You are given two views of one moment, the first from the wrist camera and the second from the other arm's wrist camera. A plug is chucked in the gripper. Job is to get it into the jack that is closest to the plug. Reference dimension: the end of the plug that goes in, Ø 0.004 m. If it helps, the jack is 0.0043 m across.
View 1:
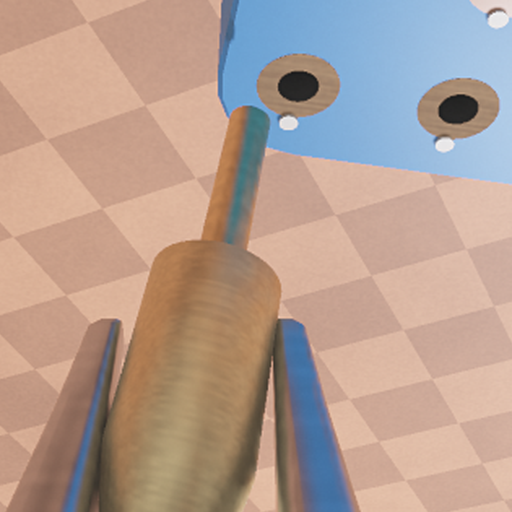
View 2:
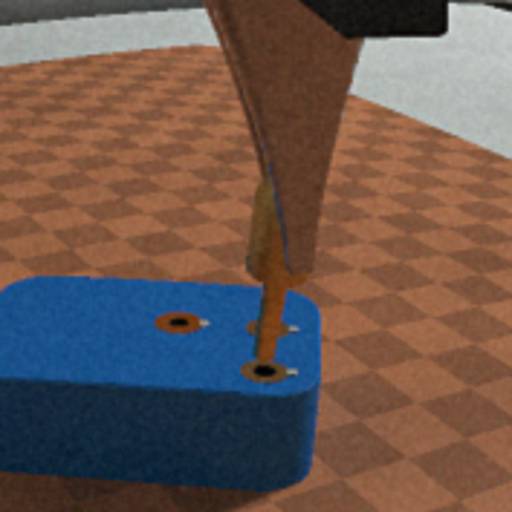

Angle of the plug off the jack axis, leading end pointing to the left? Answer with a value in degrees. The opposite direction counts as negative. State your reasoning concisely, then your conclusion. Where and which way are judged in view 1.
Leading end at (251, 115)
30 mm back along its center line: (182, 438)
If it were straight, that would be at (250, 432)
The difference has a component of 69.6 px to the left
At about 14.71 px/mm, that's 69.6 / 14.71 = 4.7 mm
Its back end leans asin(4.7 / 30) = 9° that way, so its leading end points to the right
=> -9
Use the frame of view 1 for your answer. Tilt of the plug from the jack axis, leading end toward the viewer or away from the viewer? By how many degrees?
Toward, 3°
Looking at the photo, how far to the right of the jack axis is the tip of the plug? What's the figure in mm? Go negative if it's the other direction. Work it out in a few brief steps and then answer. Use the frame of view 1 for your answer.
Leading end at (251, 115), jack at (298, 86)
Gap along the axis ≈ 5.7 mm
Pushed straight in, it lands at (251, 76)
Its miss has a component of 46.7 px to the left
Scale that way ≈ 9.65 px/mm
Offset = 46.7 / 9.65 = 4.8 mm
=> -4.8
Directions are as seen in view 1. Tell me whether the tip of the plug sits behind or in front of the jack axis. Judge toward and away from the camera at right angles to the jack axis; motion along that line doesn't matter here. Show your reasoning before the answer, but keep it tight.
View 1: leading end at (251, 115), jack at (298, 86)
View 2: leading end at (263, 356), jack at (264, 371)
Let g be the gap along the axis, d the offset away from view 1's camera, and s the offset to the right in view 1
s ≈ -4.8 mm
In view 1 it looks 2.6 mm out along the axis: 0.67 g + 0.74 d + 0.03 s = 2.6
In view 2 it looks -0.4 mm across the axis (right is positive): 0.98 d - 0.22 s = -0.4
Solving: g = 5.7 mm, d = -1.5 mm
=> In front
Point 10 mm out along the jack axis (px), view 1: (303, 158)
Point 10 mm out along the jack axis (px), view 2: (267, 321)
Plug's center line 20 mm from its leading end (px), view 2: (279, 259)
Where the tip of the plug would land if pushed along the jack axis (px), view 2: (261, 384)
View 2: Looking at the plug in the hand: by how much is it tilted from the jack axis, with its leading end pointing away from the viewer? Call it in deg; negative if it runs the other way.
8
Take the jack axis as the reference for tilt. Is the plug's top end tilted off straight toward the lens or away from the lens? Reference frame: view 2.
Toward the lens, 8 degrees.
